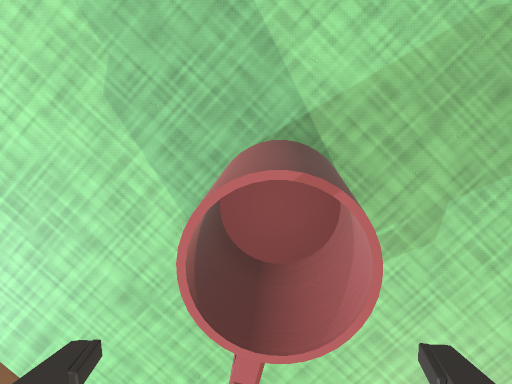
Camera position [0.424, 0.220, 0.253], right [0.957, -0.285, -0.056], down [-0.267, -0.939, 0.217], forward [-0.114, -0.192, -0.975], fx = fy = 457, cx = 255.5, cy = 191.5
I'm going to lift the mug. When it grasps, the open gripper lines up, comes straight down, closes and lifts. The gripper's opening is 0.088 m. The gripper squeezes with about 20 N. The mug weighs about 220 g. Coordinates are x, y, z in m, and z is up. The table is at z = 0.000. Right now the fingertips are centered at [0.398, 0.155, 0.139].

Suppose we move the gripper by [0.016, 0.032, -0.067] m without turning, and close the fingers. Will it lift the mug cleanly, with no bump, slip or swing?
No.

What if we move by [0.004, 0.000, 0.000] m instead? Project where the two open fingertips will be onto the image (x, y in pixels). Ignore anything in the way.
[114, 344] and [431, 348]
